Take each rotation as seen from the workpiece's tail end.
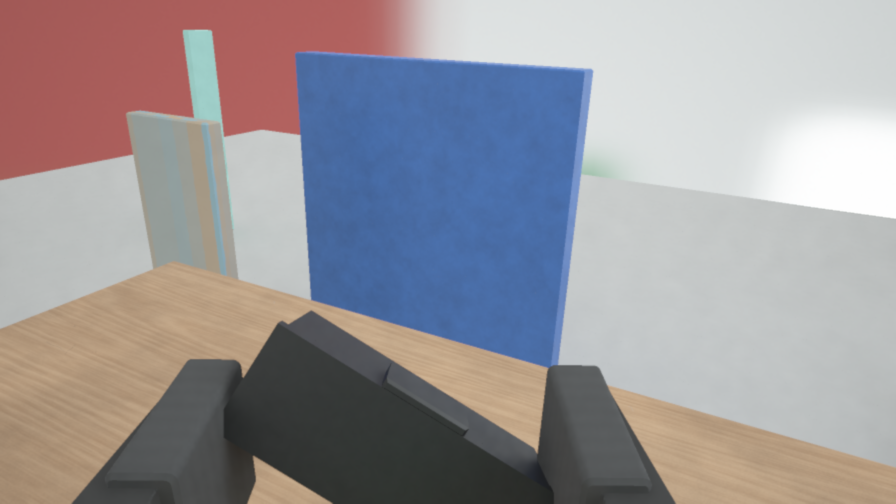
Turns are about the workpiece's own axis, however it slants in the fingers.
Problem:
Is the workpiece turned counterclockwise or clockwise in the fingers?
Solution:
clockwise
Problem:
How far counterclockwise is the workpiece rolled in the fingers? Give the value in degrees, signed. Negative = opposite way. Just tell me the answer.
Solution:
-31
